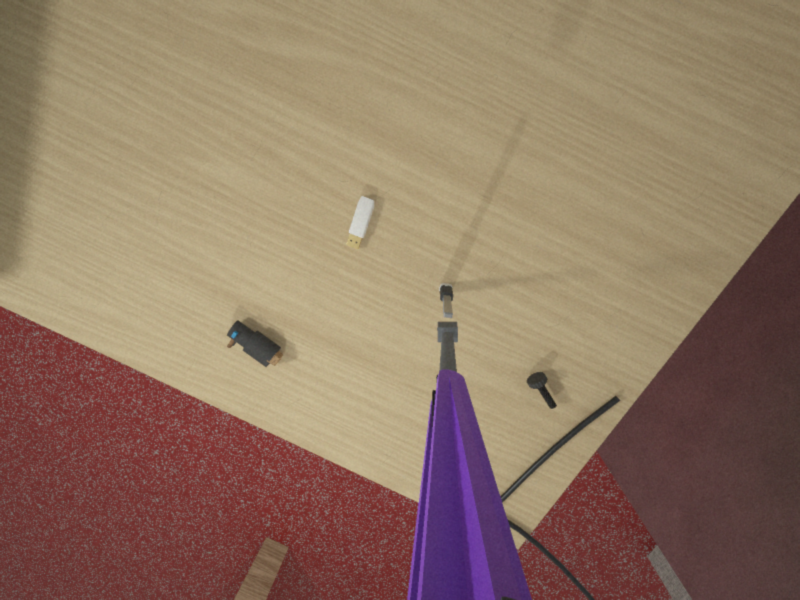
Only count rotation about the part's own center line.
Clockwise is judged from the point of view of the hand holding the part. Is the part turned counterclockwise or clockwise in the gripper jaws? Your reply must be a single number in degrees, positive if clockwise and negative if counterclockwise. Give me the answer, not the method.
-15.1
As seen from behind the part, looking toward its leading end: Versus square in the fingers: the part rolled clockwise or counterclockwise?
counterclockwise
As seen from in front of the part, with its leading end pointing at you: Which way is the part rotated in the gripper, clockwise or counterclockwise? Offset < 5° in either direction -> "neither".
clockwise
